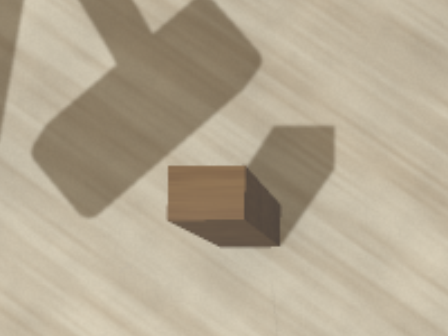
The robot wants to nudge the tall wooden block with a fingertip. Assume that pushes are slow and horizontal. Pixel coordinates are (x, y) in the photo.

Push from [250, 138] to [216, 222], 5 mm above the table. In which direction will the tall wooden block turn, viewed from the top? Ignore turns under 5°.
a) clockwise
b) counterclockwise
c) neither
b
